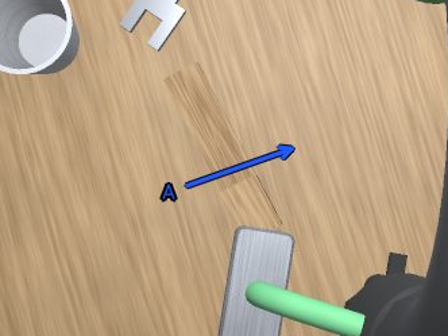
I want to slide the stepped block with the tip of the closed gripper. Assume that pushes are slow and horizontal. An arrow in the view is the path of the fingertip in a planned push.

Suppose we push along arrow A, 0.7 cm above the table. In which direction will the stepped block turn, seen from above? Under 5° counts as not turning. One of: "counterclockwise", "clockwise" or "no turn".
clockwise
